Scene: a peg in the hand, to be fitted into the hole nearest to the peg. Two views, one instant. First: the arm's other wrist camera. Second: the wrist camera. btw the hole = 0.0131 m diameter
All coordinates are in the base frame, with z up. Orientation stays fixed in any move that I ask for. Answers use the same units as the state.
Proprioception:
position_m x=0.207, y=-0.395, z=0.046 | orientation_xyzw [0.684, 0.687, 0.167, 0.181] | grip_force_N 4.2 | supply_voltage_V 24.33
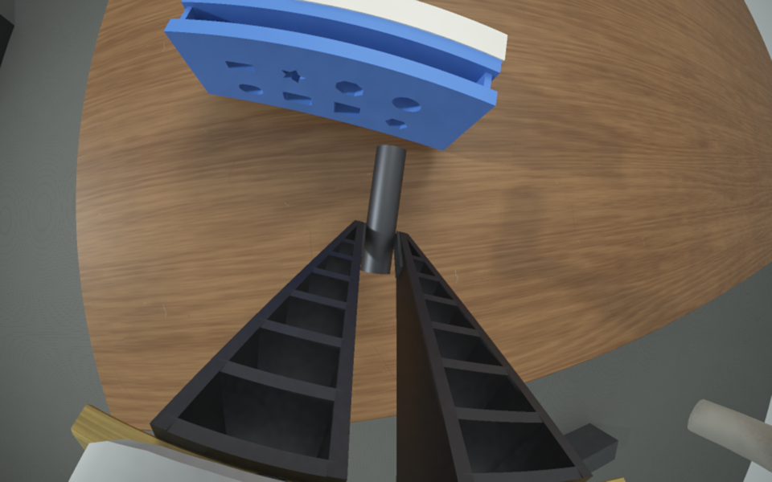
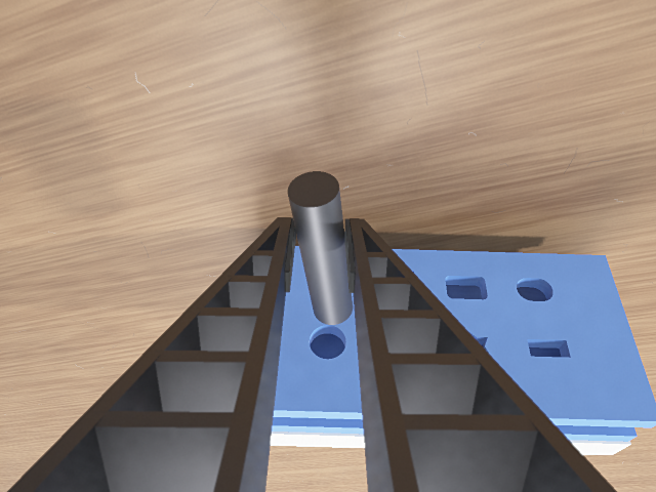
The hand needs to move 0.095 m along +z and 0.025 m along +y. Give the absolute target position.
x=0.207, y=-0.370, z=0.141
